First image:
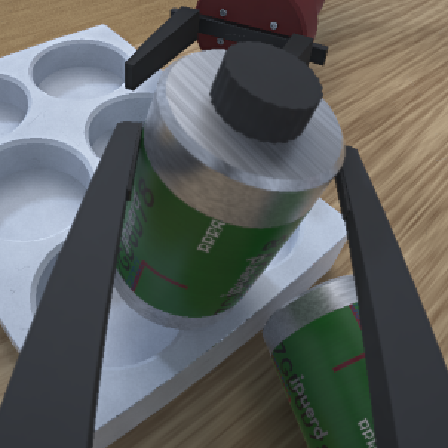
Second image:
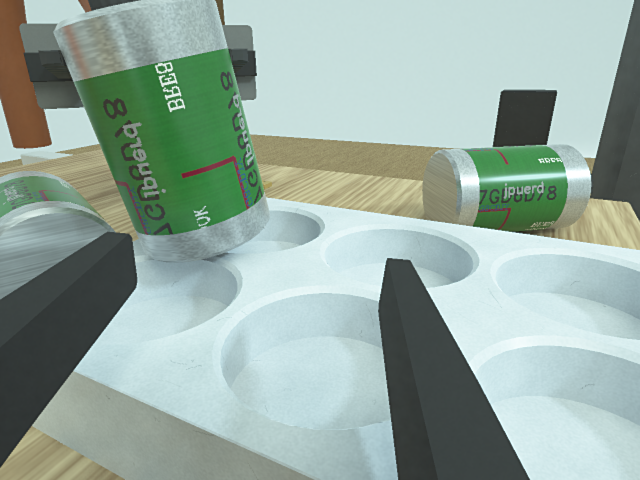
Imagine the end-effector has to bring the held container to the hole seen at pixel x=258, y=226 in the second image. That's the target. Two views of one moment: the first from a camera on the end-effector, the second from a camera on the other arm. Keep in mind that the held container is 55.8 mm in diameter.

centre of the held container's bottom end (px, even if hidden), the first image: (176,267)
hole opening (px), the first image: (110,293)
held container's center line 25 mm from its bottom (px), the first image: (193,233)
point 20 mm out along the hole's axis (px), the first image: (108,267)
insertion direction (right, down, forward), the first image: [-0.16, 0.76, 0.63]
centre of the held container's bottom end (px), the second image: (209,232)
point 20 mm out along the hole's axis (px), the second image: (255,186)
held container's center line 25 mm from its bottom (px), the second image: (191,178)
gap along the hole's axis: 5.0 mm
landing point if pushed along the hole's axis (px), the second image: (210,243)
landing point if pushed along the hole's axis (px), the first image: (175,273)
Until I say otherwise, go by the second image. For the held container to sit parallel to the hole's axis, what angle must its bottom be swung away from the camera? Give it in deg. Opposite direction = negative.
-1
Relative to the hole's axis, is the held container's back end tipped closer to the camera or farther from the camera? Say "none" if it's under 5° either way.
none
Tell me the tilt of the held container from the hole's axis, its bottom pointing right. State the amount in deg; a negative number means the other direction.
+11
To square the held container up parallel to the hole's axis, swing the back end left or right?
right
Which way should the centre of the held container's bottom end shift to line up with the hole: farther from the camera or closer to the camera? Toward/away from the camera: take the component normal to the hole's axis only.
farther
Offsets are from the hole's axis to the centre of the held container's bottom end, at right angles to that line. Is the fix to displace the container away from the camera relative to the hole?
Yes
